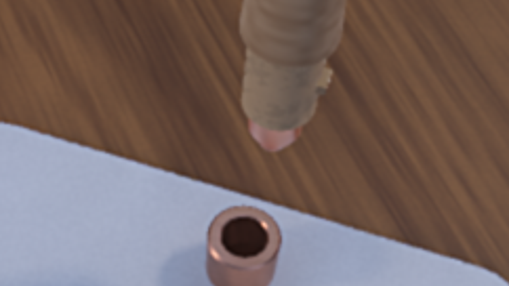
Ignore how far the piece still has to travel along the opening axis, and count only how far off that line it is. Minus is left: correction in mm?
-2.0 mm
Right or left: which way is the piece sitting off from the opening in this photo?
right
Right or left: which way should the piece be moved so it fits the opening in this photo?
left
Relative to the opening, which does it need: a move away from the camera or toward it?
toward
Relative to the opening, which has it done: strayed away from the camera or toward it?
away
